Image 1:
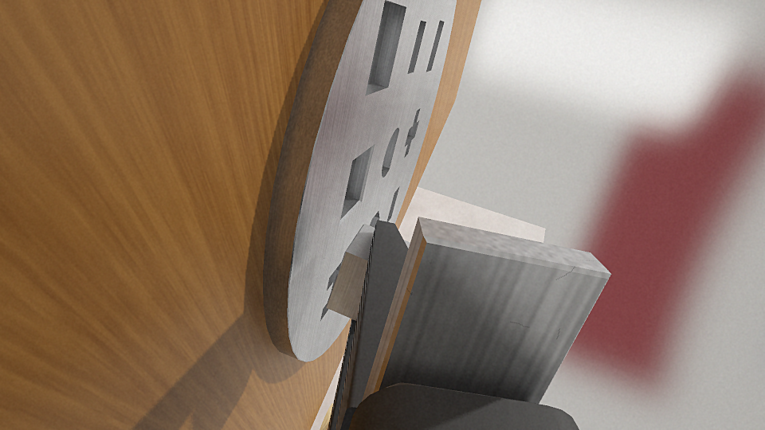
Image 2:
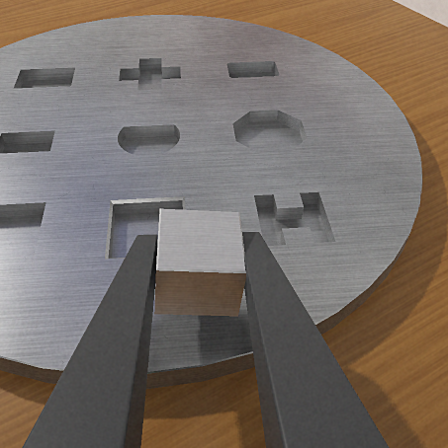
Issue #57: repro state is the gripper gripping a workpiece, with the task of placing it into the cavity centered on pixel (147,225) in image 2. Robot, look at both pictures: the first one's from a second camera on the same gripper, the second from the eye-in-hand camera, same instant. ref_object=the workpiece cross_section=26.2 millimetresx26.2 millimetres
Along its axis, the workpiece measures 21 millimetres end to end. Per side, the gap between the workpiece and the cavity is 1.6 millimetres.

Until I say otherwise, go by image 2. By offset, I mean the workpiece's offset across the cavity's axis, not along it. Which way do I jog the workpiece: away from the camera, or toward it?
away

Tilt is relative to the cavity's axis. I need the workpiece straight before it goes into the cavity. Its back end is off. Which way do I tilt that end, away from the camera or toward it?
Toward the camera.

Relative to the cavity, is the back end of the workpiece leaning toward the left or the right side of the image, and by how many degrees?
Toward the right side, 6 degrees

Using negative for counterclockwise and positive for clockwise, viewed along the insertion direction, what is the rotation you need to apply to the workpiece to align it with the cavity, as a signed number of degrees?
-2°

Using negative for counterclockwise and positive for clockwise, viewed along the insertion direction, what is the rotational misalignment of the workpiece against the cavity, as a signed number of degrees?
+2°

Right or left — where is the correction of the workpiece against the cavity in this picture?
Left

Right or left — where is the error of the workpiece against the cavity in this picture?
Right

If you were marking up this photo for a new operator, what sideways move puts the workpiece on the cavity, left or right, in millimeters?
Left, 15.9 mm
